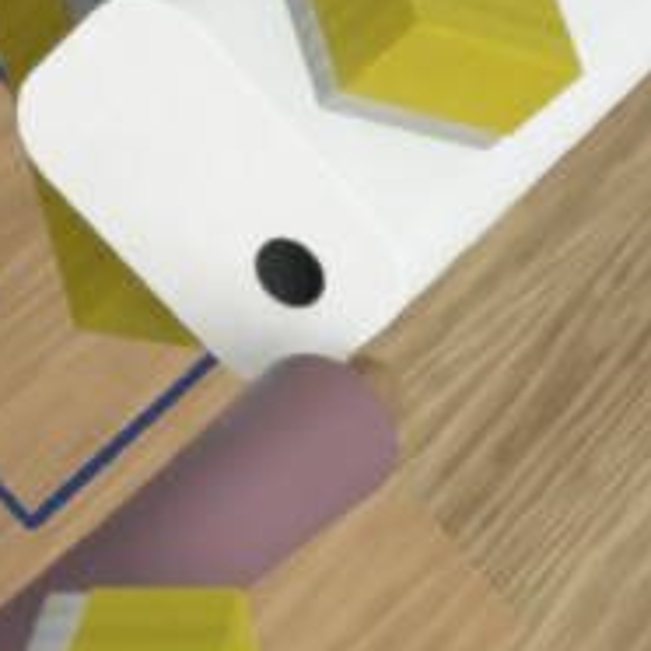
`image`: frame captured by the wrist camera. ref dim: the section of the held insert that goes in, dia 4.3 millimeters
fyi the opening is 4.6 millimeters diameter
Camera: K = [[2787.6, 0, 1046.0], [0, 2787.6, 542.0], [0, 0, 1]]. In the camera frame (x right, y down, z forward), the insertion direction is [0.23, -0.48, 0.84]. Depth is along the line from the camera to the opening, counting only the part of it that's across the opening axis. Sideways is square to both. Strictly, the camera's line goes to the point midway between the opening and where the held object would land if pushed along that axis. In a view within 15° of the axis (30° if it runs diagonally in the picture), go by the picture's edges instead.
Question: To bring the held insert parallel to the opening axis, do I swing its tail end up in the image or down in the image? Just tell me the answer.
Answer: Down
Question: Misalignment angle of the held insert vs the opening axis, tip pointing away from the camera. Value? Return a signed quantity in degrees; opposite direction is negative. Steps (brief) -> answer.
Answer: Tip at [373, 386]
20 mm back along its center line: [203, 529]
If it were straight, that would be at [217, 542]
The difference has a component of 0.9 px away from the camera
At about 13.57 px/mm, that's 0.9 / 13.57 = 0.1 mm
Its tail end leans asin(0.1 / 20) = 0° that way
So: 0
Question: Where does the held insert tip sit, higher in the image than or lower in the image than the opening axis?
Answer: Lower
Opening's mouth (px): [289, 273]
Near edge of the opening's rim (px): [311, 252]
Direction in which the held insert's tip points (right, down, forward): [0.27, -0.45, 0.85]
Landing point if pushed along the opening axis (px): [383, 376]
